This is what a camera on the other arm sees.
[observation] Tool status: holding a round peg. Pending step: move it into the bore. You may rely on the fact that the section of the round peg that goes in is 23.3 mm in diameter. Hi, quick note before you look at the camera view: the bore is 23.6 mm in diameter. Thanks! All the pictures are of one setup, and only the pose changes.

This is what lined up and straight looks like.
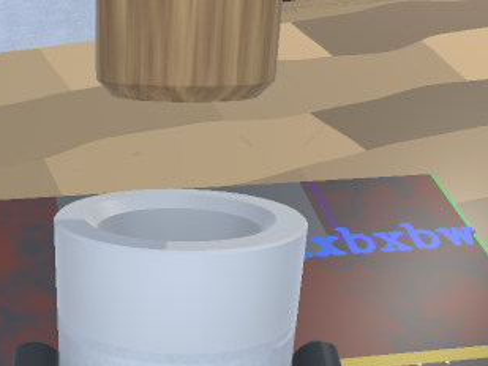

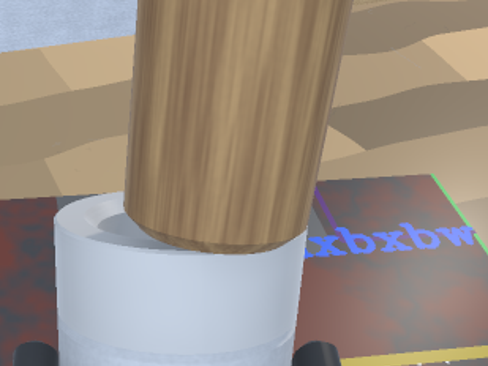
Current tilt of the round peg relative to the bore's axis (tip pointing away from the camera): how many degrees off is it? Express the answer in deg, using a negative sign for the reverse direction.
3.6
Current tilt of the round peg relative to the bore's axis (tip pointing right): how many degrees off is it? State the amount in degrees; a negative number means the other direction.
-4.0
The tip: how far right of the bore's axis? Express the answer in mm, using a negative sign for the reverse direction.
4.6
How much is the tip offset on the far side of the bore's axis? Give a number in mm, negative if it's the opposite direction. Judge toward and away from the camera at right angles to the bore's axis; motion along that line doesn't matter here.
-10.1
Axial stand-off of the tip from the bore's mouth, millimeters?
1.0 mm
